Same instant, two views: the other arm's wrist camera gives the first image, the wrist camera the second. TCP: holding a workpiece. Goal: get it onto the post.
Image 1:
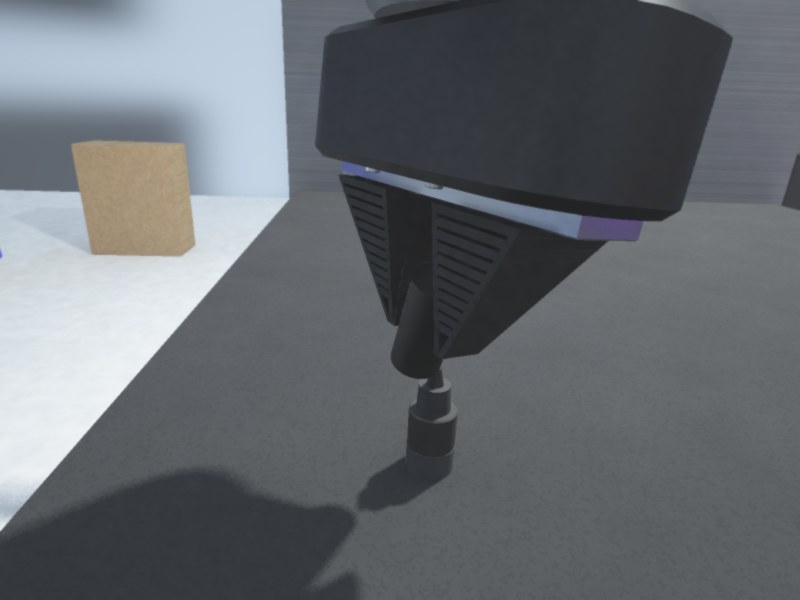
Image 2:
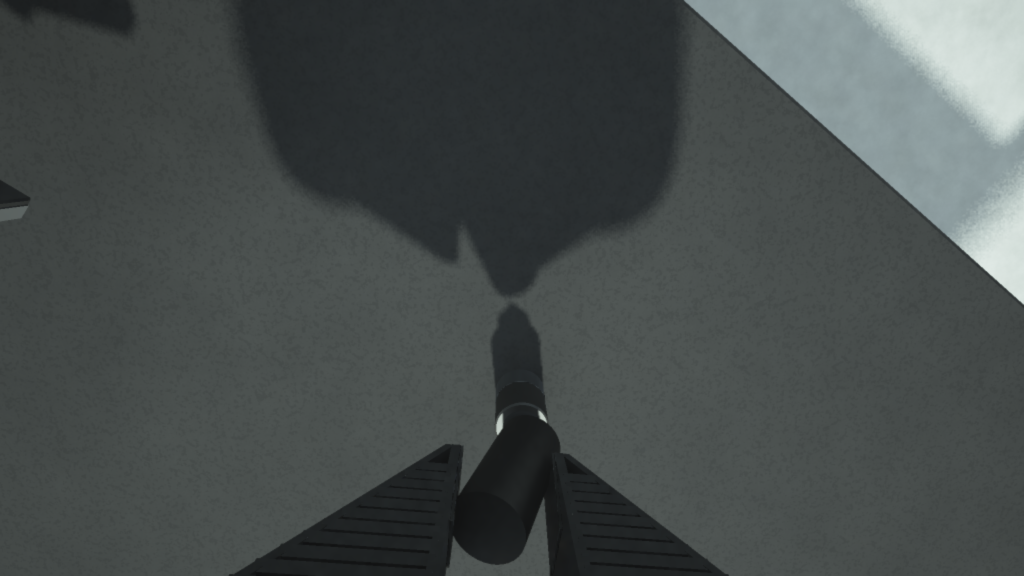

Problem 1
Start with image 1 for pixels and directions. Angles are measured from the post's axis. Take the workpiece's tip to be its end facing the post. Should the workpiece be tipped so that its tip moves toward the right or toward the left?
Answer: Its tip should move toward the right.
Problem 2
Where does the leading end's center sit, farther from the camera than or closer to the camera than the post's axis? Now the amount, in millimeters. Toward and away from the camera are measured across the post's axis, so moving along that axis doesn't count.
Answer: closer, 5.1 mm
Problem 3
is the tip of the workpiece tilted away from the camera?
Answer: yes
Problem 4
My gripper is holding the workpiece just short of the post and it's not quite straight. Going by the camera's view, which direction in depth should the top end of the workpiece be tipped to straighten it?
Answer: Away from the camera
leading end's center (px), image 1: (415, 360)
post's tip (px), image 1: (436, 367)
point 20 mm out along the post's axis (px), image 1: (439, 320)
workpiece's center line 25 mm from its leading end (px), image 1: (431, 309)
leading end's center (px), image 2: (530, 443)
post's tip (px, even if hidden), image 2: (523, 459)
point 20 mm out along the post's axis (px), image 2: (526, 504)
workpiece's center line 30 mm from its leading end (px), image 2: (496, 509)
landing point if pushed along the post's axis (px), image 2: (529, 433)
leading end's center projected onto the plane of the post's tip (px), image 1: (414, 372)
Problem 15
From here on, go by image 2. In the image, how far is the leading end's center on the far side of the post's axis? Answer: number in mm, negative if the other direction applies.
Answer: -9.2
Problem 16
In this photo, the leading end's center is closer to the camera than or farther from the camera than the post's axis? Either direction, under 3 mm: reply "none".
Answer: closer
